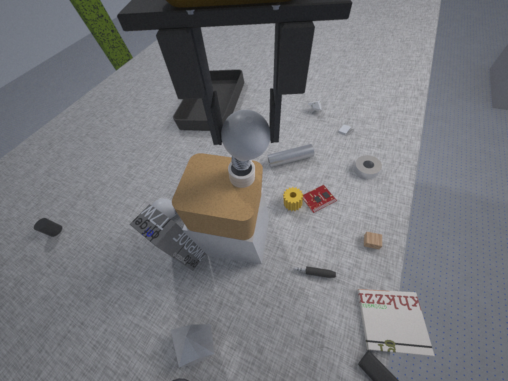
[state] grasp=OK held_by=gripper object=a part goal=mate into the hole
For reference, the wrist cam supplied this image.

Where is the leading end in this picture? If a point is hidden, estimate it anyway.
(241, 161)
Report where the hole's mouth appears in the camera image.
(241, 167)
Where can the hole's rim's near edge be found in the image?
(242, 176)
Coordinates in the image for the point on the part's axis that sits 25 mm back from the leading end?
(244, 145)
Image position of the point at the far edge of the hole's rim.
(240, 159)
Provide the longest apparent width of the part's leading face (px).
18 px
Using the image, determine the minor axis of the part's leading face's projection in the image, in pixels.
16 px
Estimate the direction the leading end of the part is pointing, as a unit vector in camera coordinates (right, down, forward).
[-0.14, 0.36, 0.92]
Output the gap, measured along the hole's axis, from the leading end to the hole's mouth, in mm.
4.0 mm
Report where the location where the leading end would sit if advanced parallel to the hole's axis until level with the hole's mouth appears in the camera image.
(241, 164)
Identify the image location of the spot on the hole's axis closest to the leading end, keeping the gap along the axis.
(241, 164)
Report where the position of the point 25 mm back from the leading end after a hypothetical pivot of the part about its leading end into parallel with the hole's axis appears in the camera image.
(239, 140)
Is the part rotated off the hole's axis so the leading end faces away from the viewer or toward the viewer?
Away
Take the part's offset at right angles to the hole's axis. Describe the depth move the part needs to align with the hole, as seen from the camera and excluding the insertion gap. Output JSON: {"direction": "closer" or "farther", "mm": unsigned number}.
{"direction": "closer", "mm": 3.1}
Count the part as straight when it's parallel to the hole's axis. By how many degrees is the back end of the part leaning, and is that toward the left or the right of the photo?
7°, toward the right.
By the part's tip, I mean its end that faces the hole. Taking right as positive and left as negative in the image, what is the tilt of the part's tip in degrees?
-7°
